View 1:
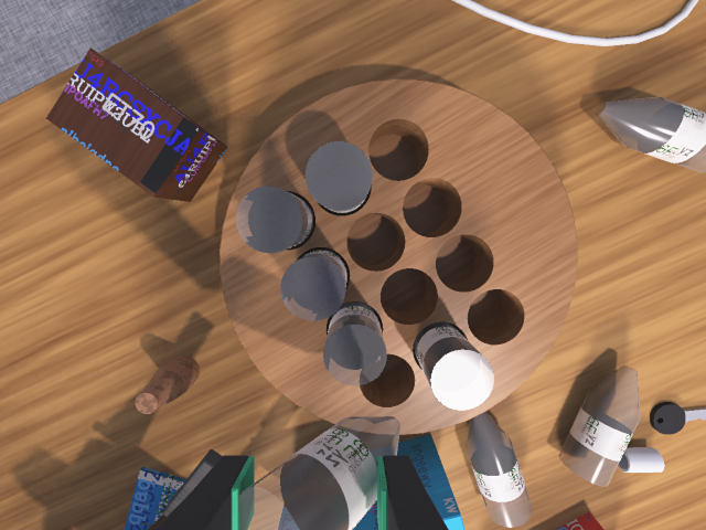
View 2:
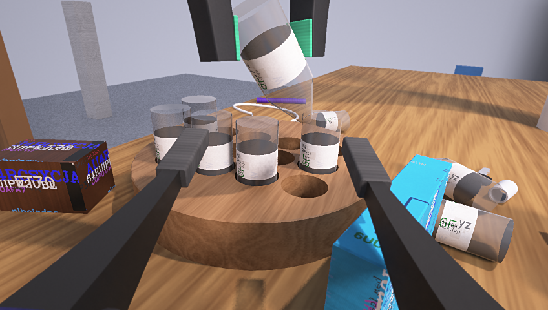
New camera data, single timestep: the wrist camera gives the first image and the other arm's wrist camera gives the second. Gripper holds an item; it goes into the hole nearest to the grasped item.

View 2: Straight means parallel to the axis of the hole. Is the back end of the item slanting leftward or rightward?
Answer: It slants leftward.
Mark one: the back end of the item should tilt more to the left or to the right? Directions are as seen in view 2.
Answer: right
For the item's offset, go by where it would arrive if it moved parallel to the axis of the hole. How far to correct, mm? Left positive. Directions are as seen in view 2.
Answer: -1.6 mm
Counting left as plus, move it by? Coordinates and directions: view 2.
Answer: -1.6 mm
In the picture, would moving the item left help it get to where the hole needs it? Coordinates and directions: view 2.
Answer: No
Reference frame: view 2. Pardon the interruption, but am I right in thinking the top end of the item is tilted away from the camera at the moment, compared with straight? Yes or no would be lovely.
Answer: No
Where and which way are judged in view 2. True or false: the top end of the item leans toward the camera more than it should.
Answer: True
